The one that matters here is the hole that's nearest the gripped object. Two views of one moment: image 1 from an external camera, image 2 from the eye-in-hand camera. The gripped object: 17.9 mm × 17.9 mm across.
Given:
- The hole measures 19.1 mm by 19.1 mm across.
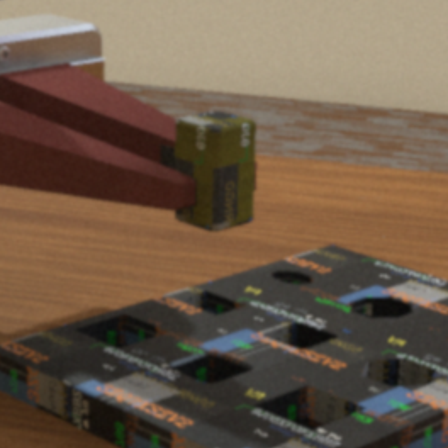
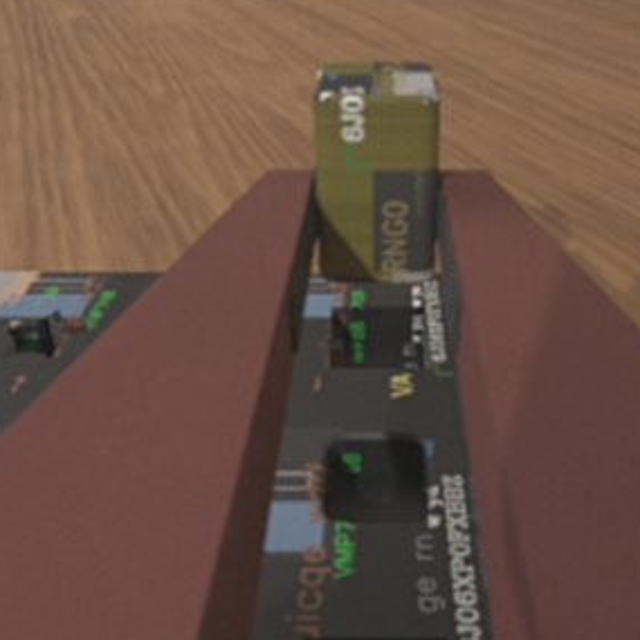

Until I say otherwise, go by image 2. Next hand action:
It's lined up and straight, so slide it straight in.
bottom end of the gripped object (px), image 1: (213, 221)
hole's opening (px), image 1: (210, 366)
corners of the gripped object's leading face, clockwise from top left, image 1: (174, 220), (214, 209), (253, 222), (213, 232)
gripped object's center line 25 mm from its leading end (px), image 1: (215, 136)
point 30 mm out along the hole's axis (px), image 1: (212, 273)
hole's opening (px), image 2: (376, 474)
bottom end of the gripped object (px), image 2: (377, 255)
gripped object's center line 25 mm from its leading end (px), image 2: (376, 109)
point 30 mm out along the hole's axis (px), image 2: (376, 340)
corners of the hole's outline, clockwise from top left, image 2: (328, 435), (425, 435), (431, 518), (321, 518)
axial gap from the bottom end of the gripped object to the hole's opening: 46.3 mm
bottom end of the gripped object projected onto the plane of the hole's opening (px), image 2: (377, 472)
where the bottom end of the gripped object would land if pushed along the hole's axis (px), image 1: (211, 367)
